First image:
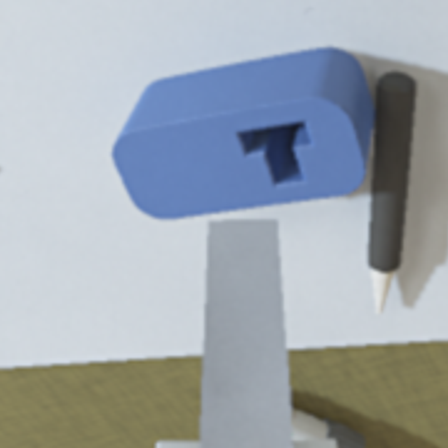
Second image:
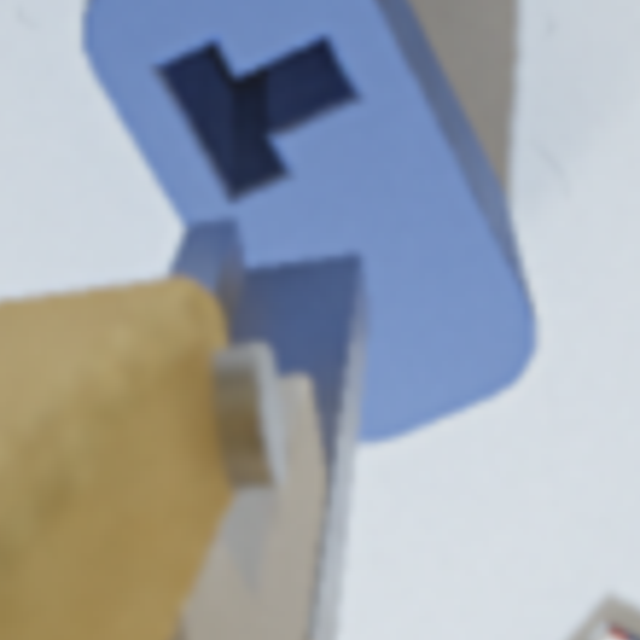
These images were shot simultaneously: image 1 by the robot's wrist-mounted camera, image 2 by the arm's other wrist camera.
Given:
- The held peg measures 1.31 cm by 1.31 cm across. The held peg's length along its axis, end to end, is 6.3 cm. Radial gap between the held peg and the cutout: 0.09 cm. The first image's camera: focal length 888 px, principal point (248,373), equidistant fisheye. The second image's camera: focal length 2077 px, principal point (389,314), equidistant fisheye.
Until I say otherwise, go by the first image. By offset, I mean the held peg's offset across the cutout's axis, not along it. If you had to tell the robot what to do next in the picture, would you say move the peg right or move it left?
I'd say move it right.
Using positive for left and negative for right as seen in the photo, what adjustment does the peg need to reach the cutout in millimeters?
-2.0 mm
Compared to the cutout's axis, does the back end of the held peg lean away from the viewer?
no
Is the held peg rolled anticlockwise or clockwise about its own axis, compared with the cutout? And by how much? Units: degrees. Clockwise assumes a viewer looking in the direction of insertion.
17 deg clockwise
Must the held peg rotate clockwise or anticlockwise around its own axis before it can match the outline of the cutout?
anticlockwise
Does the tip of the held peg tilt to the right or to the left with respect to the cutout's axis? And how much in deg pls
11 deg left
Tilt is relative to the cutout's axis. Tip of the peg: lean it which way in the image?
Right
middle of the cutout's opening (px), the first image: (280,156)
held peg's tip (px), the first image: (243,246)
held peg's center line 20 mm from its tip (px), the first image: (244,314)
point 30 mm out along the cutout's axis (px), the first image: (255,242)
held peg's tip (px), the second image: (283,291)
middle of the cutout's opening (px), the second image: (268,100)
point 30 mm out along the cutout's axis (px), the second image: (272,261)
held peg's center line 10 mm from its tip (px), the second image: (273,335)
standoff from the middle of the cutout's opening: 31.2 mm
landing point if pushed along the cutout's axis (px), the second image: (276,121)
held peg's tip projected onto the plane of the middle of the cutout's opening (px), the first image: (270,156)
